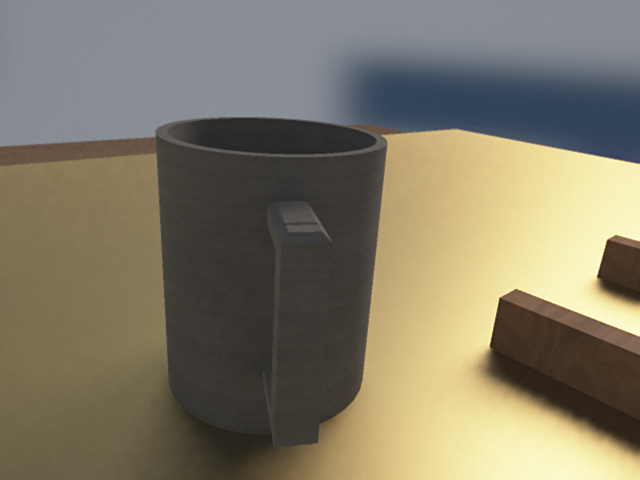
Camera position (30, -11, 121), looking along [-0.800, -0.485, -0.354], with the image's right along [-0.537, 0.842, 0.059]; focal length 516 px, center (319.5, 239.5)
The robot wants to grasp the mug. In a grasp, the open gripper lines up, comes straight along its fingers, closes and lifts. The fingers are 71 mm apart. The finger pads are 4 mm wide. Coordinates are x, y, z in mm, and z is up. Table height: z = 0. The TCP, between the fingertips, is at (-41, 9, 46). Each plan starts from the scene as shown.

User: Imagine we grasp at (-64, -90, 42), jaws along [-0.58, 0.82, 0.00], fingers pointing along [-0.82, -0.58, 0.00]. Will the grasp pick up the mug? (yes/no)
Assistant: yes

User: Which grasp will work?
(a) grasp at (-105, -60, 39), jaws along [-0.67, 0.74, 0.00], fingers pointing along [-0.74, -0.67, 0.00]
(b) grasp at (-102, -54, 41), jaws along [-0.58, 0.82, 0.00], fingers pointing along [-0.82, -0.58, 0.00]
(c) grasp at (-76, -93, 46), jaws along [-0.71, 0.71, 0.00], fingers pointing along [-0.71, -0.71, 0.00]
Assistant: (c)
